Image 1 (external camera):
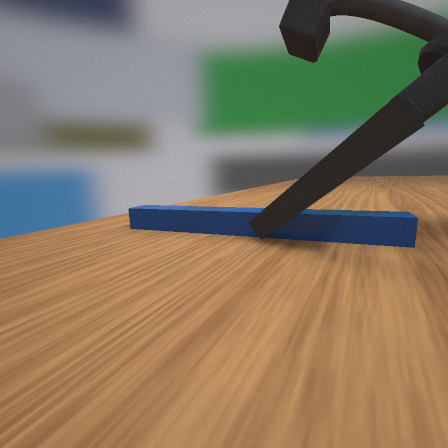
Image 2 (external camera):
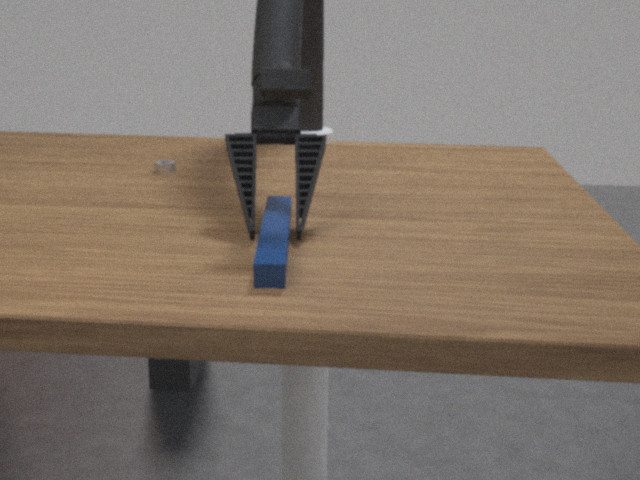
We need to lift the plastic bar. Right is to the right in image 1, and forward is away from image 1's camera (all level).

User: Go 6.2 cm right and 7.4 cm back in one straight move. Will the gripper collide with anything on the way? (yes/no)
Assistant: yes
